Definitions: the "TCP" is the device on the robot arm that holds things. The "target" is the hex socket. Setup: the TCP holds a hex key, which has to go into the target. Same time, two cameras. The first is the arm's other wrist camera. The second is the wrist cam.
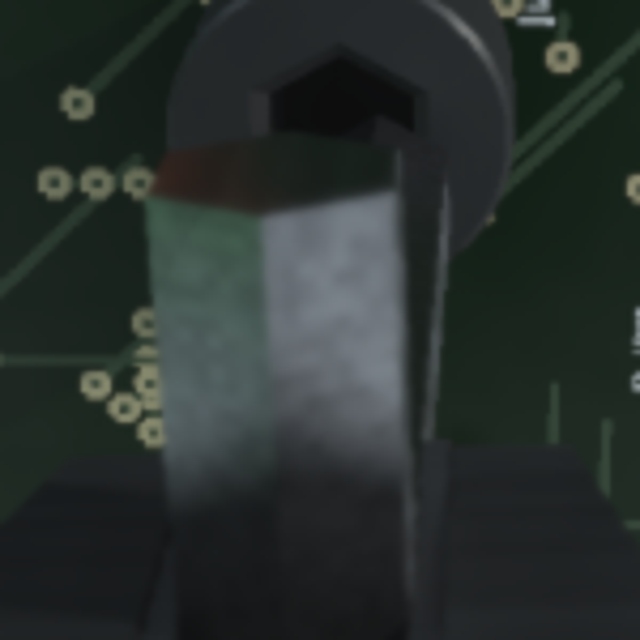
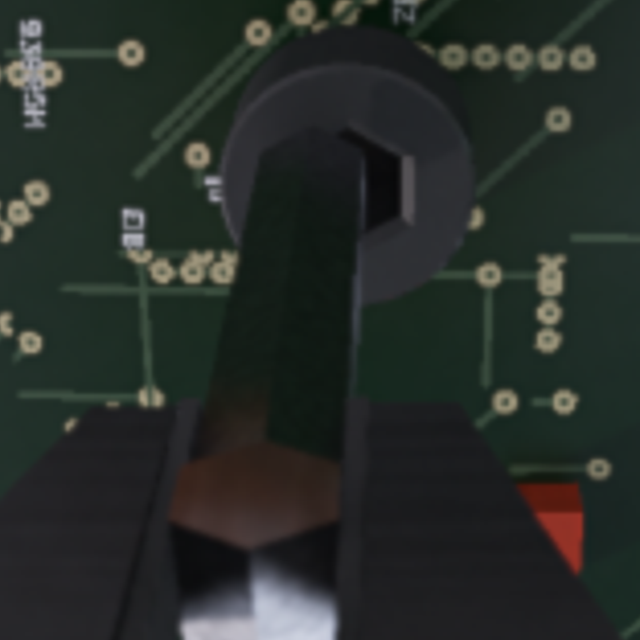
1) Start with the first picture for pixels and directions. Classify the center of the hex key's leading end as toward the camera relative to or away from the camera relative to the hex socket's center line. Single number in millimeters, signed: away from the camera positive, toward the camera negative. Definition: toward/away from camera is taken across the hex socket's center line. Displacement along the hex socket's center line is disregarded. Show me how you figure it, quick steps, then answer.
The first picture: leading end at (381, 186), hex socket at (340, 139)
The second picture: leading end at (313, 176), hex socket at (347, 190)
Let g be the gap along the axis, d the offset away from the first picture's camera, and s the offset to the right in the first picture
s ≈ 2.6 mm
In the first picture it looks 2.0 mm out along the axis: 0.35 g + 0.94 d - 0.03 s = 2.0
In the second picture it looks -0.7 mm out along the axis: 0.36 g - 0.93 d - 0.08 s = -0.7
Solving: g = 2.2 mm, d = 1.4 mm
Answer: +1.4
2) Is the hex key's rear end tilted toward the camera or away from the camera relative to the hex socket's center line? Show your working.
If it were straight, the hex key would be seen about 22° from end-on
It's seen about 19° from end-on
Its rear end leans 22 - 19 = 3° toward the camera, so its leading end points away from the camera
Answer: toward
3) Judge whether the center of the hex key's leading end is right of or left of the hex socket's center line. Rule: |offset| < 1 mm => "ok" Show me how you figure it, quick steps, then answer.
Leading end at (381, 186), hex socket at (340, 139)
Gap along the axis ≈ 2.2 mm
Pushed straight in, it lands at (383, 171)
Its miss has a component of 48.2 px right
Scale that way ≈ 18.45 px/mm
Offset = 48.2 / 18.45 = 2.6 mm
Answer: right
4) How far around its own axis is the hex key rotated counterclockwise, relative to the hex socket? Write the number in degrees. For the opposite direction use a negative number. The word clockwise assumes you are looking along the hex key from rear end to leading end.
+2
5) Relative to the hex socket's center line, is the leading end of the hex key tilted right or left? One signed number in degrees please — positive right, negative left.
+1
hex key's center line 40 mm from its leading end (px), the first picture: (316, 547)
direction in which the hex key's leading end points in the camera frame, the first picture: [-0.07, -0.32, 0.95]
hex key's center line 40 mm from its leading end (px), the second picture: (271, 498)
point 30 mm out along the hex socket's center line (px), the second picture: (328, 383)
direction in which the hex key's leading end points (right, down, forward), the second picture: [-0.07, -0.40, 0.91]
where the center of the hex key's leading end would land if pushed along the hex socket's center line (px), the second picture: (315, 165)
